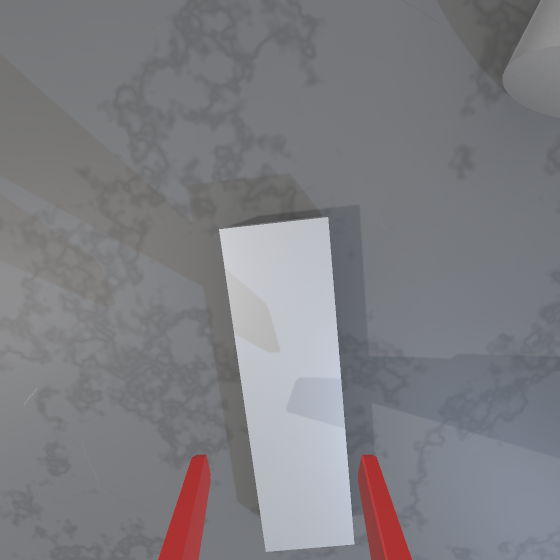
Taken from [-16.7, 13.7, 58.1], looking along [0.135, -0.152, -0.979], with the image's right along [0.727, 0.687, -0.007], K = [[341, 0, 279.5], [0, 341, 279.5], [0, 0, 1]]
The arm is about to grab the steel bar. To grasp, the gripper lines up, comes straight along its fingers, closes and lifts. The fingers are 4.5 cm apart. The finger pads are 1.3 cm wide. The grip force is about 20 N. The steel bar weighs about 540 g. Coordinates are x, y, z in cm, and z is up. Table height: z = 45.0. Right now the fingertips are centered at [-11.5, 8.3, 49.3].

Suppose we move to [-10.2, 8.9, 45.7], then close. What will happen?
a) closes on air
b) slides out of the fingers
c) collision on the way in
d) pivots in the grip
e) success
c

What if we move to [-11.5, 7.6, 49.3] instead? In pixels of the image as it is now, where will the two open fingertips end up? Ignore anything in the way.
[192, 480] and [342, 479]

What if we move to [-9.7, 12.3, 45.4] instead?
[328, 357] and [441, 356]

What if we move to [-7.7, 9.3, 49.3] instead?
[320, 518] and [467, 518]

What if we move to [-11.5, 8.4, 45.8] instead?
[227, 400] and [340, 399]

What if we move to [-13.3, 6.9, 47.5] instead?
[154, 422] and [282, 421]

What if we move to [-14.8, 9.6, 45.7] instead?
[184, 323] and [301, 322]
